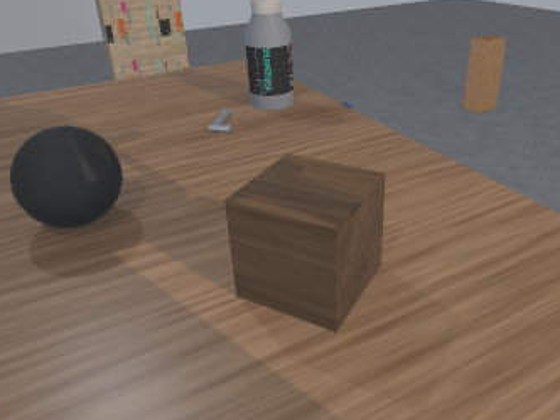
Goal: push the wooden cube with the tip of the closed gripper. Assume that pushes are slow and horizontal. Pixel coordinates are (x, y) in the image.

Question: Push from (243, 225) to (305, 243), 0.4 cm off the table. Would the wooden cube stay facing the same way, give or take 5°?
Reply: No

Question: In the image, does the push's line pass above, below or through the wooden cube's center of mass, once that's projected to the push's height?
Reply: Above it

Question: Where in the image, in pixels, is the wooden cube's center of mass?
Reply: (309, 235)

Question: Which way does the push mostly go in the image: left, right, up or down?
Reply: right
